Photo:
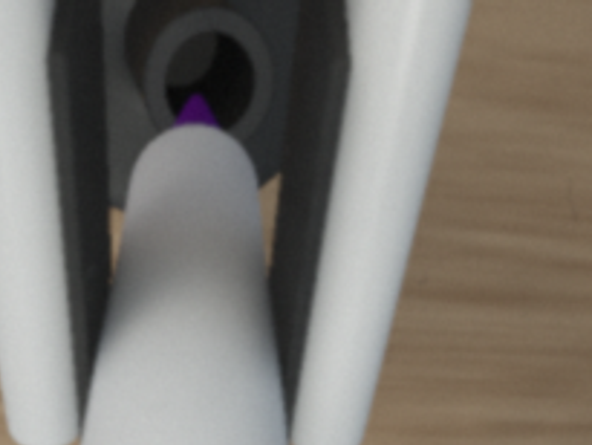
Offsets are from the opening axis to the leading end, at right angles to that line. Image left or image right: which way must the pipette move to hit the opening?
Image right
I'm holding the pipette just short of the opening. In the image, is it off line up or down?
down
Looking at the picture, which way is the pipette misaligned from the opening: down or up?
Down
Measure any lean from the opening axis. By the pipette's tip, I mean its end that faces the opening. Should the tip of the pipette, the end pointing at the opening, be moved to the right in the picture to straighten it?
No
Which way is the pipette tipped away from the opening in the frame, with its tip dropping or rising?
rising
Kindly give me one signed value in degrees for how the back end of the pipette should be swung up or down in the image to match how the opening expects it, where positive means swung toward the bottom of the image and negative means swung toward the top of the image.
-3°
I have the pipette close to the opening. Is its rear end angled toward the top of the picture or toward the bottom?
Bottom
